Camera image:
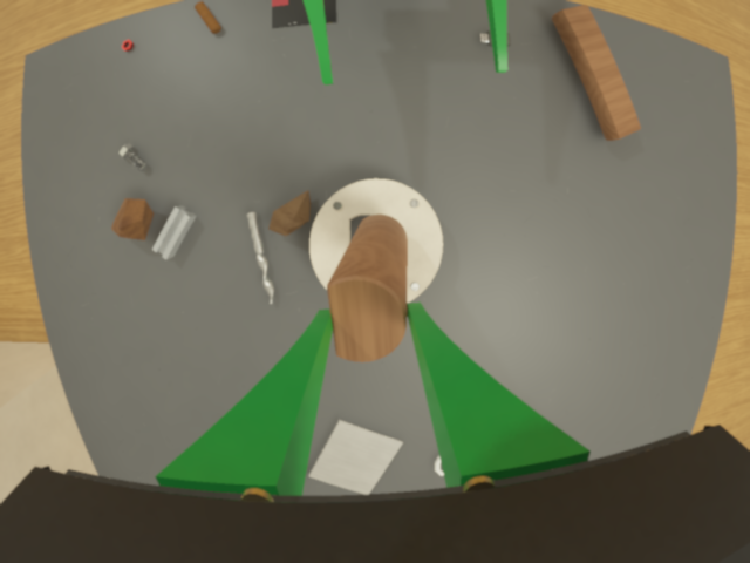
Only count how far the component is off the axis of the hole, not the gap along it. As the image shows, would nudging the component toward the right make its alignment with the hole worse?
Yes

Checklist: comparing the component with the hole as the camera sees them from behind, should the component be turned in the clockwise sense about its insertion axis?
Yes

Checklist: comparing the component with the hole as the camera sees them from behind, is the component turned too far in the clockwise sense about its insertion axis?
No

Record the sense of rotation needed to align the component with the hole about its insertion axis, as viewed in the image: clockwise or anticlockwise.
clockwise

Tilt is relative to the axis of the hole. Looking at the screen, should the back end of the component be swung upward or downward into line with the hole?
upward

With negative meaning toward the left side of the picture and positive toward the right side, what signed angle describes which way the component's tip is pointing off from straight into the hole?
+9°

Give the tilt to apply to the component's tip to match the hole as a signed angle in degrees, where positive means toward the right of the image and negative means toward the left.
-9°

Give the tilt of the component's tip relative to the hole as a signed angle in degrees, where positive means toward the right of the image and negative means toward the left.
+9°

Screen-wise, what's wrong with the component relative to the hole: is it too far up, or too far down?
It's too far up on the screen.

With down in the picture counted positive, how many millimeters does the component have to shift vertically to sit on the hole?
2.7 mm
